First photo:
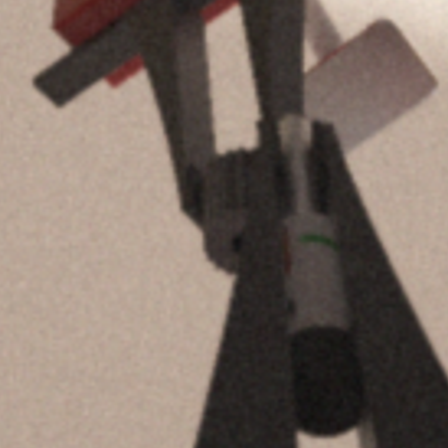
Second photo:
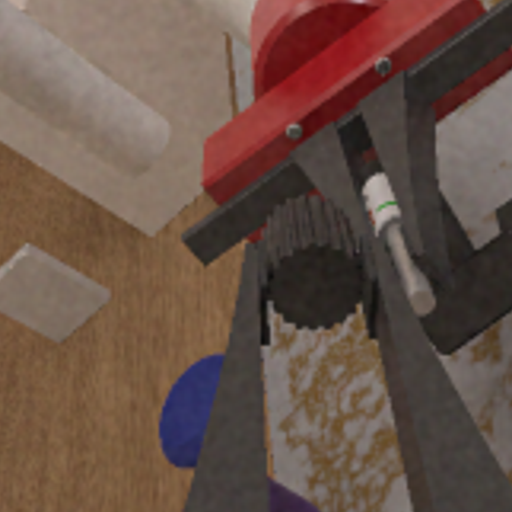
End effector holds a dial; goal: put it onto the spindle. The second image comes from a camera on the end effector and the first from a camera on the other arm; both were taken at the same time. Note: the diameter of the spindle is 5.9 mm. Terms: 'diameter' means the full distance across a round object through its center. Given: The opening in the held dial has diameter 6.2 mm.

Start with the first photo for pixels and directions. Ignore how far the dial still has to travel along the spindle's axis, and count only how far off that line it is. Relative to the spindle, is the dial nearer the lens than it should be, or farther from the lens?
Farther

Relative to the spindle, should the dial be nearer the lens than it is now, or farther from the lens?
Nearer

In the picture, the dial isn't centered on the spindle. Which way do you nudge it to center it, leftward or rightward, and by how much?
Rightward, 10.8 mm

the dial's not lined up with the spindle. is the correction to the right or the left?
to the right

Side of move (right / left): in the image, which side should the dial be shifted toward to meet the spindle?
Right
